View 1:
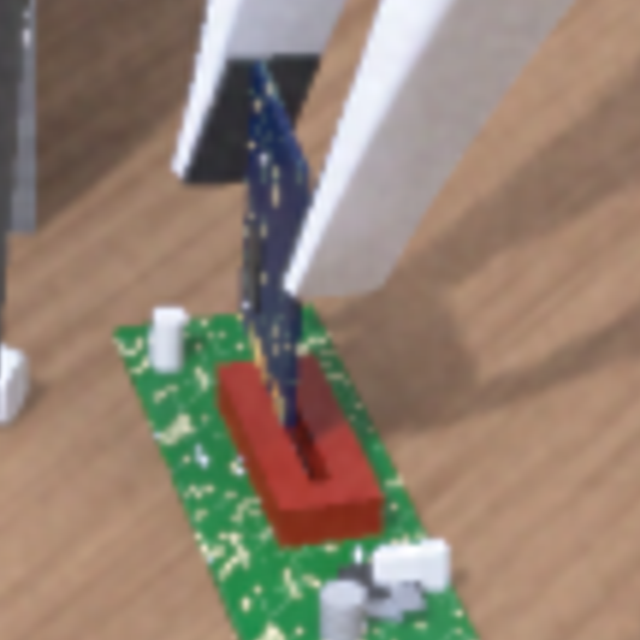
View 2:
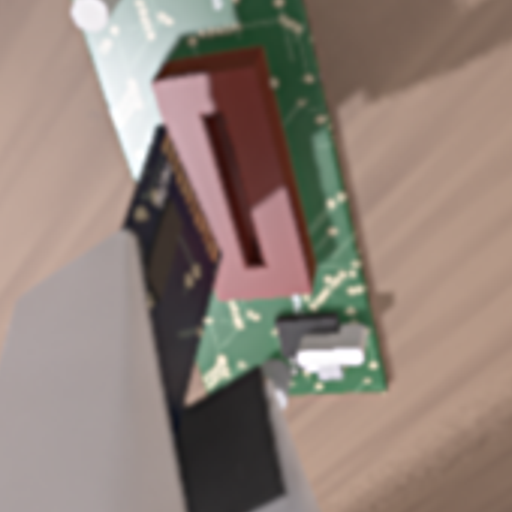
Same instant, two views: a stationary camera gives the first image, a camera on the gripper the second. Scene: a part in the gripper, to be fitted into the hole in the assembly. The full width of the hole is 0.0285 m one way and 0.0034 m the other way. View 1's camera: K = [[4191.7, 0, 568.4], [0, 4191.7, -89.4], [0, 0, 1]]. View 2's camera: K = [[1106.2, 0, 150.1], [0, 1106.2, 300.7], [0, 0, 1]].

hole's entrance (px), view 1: (298, 429)
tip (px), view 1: (266, 372)
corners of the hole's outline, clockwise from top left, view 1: (264, 381), (285, 378), (332, 479), (311, 482)
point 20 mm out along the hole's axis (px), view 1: (301, 320)
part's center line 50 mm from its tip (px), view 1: (281, 124)
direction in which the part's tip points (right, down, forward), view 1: [-0.09, 0.80, 0.59]
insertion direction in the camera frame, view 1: [-0.06, 0.89, 0.45]
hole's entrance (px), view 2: (234, 194)
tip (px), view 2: (191, 191)
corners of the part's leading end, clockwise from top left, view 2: (155, 123), (165, 121), (223, 253), (213, 254)
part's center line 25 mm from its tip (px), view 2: (154, 318)
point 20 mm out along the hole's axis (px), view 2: (206, 271)
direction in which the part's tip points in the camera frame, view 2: [0.22, -0.75, 0.63]
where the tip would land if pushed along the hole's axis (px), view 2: (202, 165)
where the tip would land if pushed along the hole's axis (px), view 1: (265, 412)
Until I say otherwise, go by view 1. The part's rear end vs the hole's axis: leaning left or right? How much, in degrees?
right, 1°
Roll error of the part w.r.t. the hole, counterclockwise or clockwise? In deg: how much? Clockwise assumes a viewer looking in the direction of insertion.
counterclockwise, 1°
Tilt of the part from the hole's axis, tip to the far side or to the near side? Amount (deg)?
far side, 10°
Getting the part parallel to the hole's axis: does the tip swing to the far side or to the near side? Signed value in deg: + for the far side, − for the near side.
-10
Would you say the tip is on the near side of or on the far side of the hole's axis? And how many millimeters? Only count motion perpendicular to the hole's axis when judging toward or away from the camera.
far side, 4.5 mm
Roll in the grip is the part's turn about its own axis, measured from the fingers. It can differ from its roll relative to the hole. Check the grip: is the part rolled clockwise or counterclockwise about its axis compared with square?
clockwise
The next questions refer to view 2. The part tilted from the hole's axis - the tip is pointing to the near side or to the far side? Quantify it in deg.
near side, 9°
